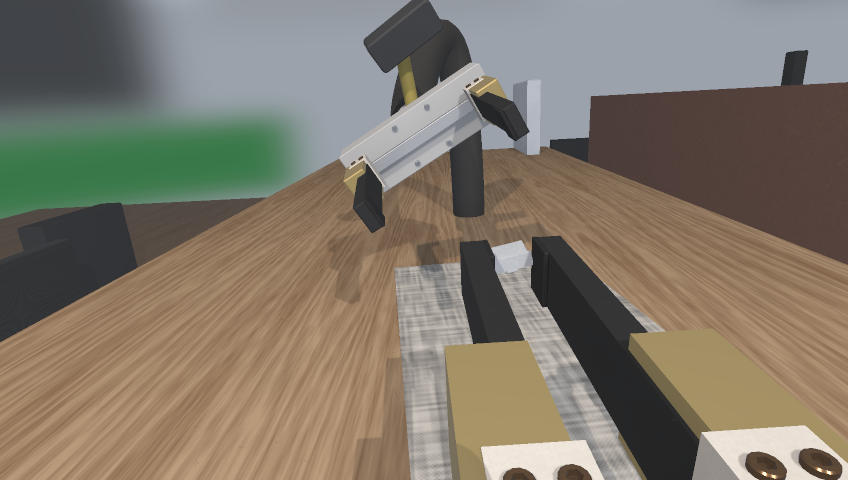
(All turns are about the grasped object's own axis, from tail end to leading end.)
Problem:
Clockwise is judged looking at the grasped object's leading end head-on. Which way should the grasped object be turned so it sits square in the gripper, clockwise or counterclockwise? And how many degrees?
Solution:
Counterclockwise, 12 degrees

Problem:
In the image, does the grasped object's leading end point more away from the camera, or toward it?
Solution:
Away

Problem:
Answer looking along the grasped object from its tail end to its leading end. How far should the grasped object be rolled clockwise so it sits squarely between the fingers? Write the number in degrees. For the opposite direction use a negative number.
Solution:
12

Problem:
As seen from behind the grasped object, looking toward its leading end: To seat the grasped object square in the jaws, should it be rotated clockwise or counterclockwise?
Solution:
Clockwise

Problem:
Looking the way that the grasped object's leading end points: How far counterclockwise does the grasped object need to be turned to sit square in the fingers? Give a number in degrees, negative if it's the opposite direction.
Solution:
-12
